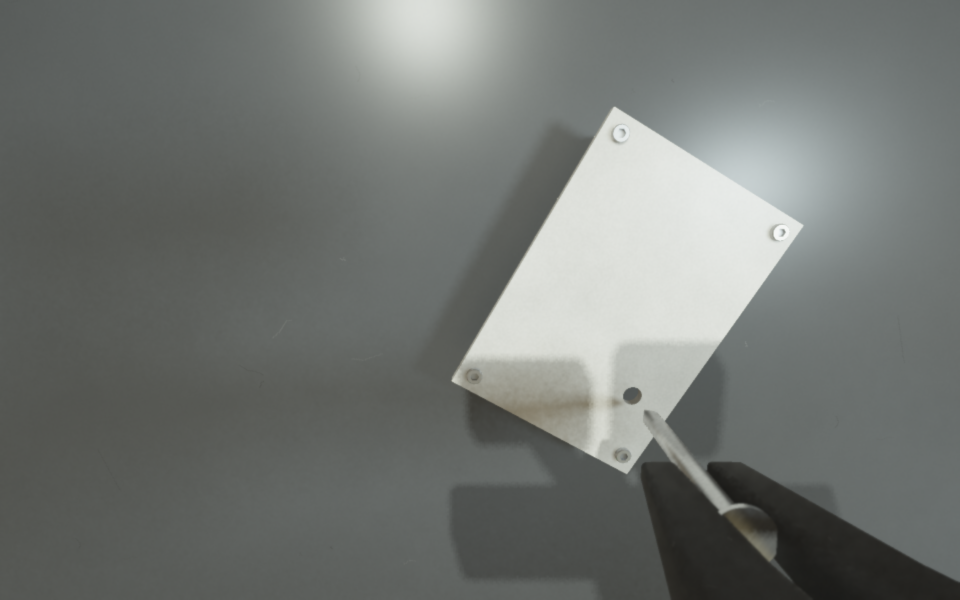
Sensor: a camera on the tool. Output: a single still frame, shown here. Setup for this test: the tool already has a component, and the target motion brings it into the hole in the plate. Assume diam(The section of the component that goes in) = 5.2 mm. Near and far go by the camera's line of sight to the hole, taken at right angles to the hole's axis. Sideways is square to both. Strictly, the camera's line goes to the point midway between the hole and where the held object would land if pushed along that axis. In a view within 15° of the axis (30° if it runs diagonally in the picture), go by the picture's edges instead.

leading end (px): (645, 410)
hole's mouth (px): (632, 395)
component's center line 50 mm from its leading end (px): (707, 491)
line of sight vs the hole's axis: 31°
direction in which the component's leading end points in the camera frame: [0.12, -0.09, 0.99]
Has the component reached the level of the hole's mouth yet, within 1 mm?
no
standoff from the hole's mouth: 7.1 mm
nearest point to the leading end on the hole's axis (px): (640, 405)
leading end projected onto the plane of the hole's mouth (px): (636, 400)
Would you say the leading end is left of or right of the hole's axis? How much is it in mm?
right, 0.1 mm
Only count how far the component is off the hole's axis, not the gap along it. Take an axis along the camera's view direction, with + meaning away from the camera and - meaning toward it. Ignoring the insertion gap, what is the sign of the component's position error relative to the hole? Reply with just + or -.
+
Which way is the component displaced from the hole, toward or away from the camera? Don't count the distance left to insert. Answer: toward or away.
away
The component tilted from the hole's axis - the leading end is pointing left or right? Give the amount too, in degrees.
right, 1°
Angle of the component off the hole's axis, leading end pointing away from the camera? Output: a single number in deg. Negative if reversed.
10
